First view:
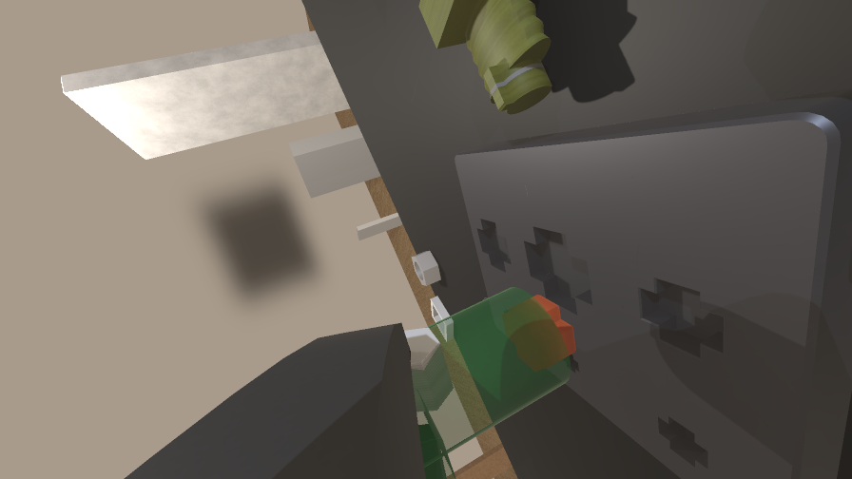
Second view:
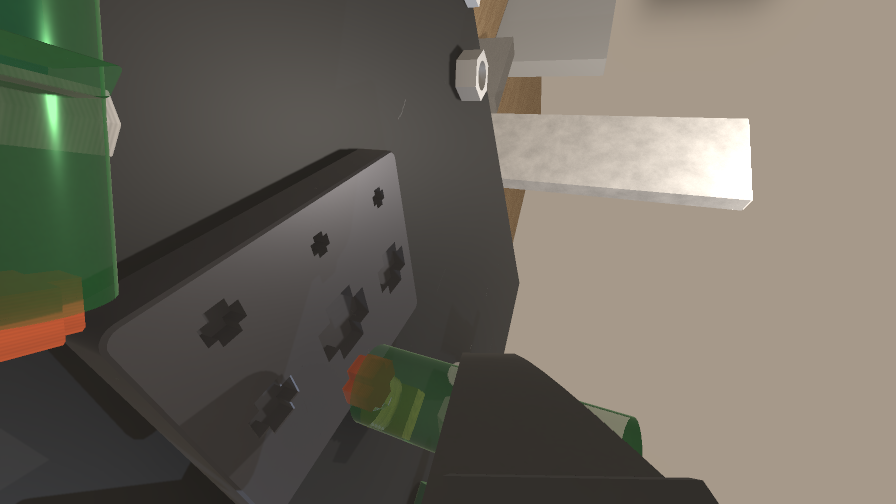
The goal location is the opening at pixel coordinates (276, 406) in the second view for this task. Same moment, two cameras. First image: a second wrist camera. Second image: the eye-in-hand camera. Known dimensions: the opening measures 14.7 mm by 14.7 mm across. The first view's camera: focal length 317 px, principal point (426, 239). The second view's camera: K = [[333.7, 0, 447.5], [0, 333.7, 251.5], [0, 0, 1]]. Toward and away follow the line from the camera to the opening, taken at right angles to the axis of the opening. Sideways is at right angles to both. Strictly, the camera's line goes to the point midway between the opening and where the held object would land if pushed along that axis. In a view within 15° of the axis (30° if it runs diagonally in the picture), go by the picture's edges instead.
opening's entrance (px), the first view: (676, 318)
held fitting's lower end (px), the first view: (552, 323)
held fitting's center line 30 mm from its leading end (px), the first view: (433, 386)
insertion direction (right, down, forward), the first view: [0.90, -0.35, 0.26]
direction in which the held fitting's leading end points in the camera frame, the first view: [0.90, -0.35, 0.26]
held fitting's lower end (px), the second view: (357, 377)
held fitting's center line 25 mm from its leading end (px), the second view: (435, 403)
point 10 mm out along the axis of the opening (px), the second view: (304, 418)
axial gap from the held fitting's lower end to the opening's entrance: 17.0 mm
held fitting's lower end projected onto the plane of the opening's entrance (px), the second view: (311, 361)
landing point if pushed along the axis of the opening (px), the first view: (609, 294)
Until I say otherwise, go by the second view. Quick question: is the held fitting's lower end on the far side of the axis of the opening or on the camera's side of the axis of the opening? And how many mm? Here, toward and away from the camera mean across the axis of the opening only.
far side, 5.4 mm
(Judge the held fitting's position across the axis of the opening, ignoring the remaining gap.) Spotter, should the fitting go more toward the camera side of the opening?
Yes
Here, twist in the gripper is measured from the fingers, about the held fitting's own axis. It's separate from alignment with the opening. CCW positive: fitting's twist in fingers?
+10°
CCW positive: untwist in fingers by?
-10°
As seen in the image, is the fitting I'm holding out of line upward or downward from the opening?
upward
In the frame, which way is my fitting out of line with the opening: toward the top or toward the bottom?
top
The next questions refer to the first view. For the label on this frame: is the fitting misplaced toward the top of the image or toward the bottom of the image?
Top
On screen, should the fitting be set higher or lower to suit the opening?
lower
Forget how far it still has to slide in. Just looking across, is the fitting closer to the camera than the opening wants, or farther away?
farther away
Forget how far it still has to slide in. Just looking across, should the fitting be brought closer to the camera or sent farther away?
closer
